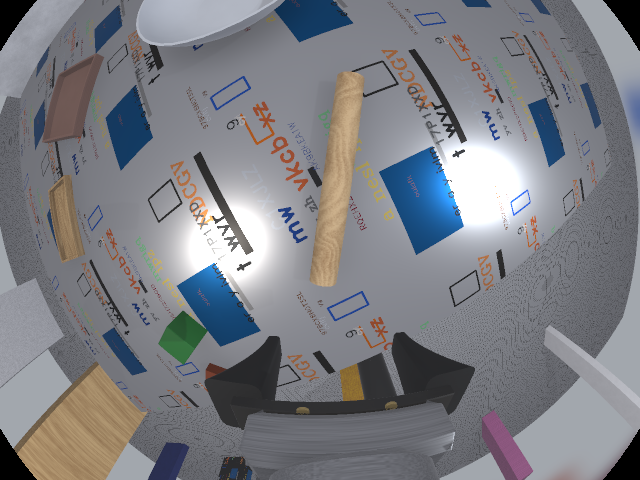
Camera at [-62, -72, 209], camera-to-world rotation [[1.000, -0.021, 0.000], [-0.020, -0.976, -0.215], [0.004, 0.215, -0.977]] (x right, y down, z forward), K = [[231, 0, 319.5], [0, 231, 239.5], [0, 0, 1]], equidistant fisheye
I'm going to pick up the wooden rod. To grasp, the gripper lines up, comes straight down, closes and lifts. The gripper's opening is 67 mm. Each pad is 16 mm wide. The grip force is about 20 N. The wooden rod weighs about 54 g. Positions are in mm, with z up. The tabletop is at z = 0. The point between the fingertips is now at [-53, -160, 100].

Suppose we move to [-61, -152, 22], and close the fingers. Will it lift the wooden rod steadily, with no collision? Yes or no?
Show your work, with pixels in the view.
Open fingertips: [284, 283] and [360, 282]
Their height above the table: 22 mm
Way in: clear.
The fingers overlap it by 3 mm from their tips.
They meet a corner or a slope.
That's too steep for friction to hold.
Answer: No
